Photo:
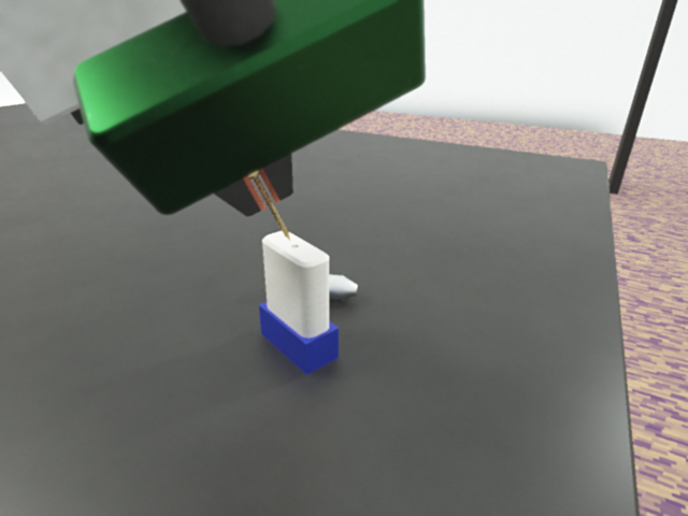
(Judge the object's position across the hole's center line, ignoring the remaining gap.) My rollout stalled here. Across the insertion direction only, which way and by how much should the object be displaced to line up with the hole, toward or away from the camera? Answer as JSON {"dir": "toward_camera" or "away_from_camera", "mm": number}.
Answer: {"dir": "toward_camera", "mm": 2.1}

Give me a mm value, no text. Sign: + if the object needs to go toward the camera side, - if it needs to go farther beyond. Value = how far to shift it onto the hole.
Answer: 2.1

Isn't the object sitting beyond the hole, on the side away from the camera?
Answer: Yes

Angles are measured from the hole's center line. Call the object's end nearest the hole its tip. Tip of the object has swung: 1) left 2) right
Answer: 2

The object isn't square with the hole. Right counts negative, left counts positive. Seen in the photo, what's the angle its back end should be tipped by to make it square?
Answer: -23°

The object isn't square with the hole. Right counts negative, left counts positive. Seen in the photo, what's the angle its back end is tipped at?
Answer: 23°

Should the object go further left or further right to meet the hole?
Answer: right

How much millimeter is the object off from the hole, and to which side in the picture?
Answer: 1.9 mm to the left

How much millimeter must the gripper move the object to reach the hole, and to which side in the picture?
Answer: 1.9 mm to the right

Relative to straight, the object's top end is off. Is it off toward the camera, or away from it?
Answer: toward

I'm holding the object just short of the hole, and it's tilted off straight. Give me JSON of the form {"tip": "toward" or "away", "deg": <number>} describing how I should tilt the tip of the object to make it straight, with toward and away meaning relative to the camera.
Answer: {"tip": "toward", "deg": 5}
